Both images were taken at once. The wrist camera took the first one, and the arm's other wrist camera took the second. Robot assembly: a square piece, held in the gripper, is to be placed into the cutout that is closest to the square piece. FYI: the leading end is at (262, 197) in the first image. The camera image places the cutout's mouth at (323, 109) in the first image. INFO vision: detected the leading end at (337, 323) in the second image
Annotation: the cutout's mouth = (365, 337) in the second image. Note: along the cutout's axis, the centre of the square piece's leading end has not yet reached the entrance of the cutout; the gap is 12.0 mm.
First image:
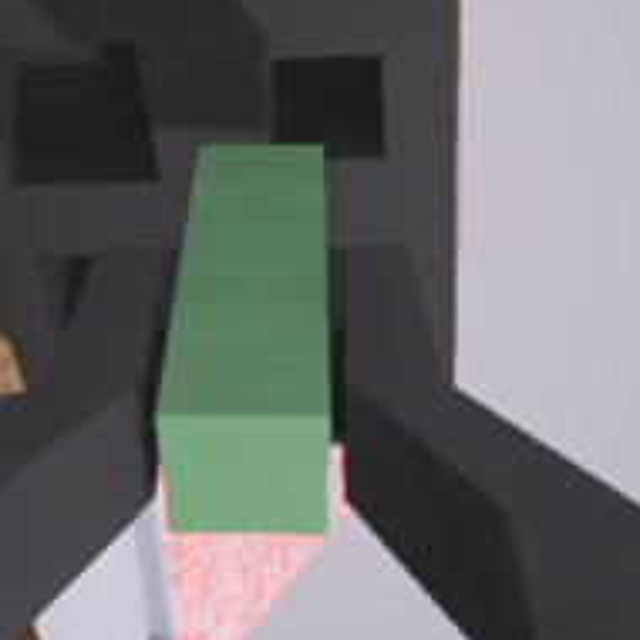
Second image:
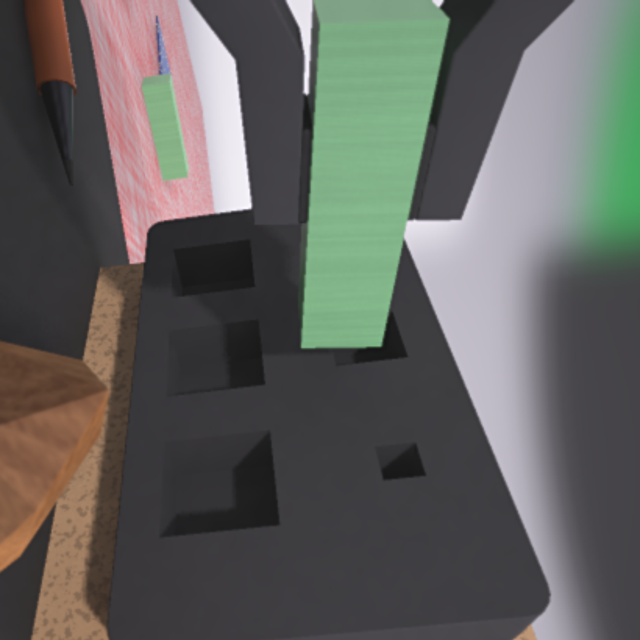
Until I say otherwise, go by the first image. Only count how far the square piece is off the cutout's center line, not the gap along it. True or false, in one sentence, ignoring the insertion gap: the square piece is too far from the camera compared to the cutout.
True, it is too far from the camera.
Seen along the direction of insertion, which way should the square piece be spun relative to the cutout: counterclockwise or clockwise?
It should be spun counterclockwise.
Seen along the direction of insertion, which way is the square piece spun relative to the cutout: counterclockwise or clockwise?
It's spun clockwise.
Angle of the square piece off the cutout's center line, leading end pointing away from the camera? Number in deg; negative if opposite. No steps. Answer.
4.2
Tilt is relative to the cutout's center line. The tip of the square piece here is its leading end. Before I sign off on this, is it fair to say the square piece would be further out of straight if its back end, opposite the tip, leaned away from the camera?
No
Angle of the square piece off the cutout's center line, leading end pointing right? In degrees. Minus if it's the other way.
-3.7
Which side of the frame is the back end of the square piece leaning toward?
Right
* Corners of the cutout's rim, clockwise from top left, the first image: (258, 59), (381, 54), (385, 158), (270, 160)
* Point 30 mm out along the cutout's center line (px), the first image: (309, 232)
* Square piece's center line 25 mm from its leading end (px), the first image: (256, 302)
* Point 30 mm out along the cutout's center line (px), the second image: (376, 226)
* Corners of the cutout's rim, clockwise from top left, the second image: (325, 319), (392, 311), (408, 357), (336, 366)
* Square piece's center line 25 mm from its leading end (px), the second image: (350, 213)
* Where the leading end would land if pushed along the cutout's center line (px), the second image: (335, 361)
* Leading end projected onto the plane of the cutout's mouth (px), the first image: (271, 152)
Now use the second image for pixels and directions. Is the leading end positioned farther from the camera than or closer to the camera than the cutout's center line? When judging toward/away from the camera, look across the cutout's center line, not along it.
Closer
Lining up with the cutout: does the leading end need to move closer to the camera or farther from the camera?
Farther
